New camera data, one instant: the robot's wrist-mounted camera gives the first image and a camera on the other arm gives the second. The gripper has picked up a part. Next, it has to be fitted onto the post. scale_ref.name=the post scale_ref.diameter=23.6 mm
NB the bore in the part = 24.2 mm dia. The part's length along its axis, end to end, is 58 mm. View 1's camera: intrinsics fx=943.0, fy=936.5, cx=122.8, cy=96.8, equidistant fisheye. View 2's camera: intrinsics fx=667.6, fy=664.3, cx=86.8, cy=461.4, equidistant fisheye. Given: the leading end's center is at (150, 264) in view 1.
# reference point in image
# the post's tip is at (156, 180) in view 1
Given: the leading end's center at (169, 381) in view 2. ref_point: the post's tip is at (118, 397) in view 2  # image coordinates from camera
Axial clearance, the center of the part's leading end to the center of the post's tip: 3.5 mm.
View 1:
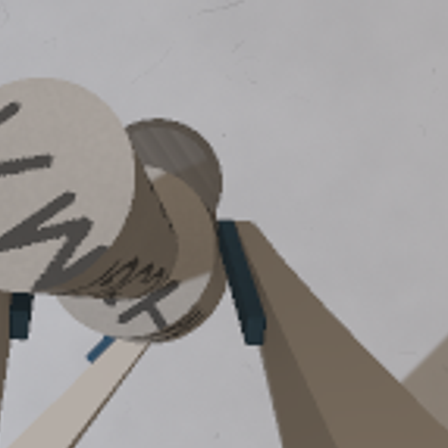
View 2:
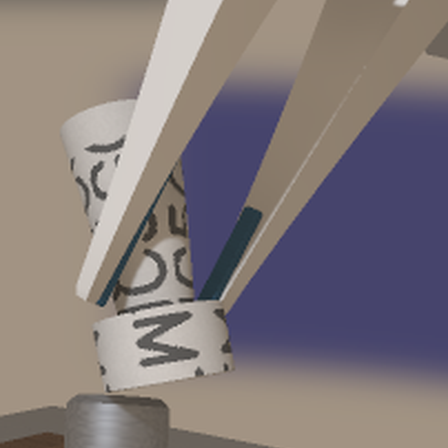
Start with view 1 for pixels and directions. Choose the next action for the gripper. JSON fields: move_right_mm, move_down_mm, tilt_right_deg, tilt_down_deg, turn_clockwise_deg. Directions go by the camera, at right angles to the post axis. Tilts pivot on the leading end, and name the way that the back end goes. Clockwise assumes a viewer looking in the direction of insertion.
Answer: {"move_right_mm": 1.0, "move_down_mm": -15.2, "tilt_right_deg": 12, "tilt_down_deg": 7, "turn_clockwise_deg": 0}
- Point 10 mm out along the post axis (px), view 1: (155, 173)
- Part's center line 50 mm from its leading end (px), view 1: (51, 198)
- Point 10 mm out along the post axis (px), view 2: (121, 354)
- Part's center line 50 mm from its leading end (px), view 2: (125, 158)
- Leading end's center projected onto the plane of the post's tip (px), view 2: (169, 397)
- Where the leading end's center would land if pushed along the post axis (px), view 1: (151, 265)
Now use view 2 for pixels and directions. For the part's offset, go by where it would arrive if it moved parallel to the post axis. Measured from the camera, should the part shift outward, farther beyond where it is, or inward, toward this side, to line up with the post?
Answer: Outward
